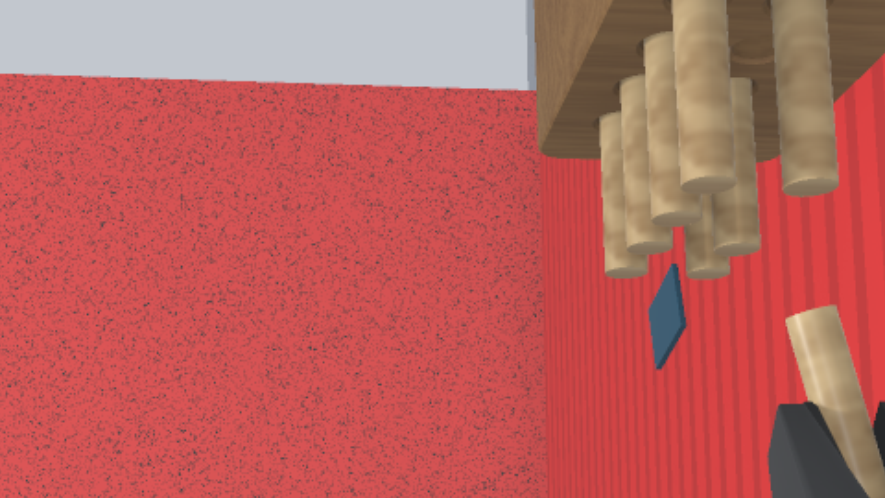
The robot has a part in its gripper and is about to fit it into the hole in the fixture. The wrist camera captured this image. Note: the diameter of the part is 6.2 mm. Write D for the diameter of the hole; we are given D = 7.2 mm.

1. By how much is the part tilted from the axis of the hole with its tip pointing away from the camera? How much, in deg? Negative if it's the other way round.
-5
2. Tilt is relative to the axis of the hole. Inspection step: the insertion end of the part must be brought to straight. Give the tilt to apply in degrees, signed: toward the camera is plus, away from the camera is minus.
-5°
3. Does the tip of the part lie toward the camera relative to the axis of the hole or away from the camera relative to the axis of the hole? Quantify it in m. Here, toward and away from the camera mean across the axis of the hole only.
0.000 m
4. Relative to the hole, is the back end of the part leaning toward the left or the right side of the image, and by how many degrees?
Toward the right side, 12 degrees
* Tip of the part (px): [810, 313]
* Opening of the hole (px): [760, 49]
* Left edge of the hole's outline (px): [731, 54]
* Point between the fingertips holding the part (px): [840, 424]
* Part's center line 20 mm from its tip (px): [856, 471]
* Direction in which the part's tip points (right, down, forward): [-0.23, -0.96, 0.14]
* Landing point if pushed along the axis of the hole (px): [792, 44]
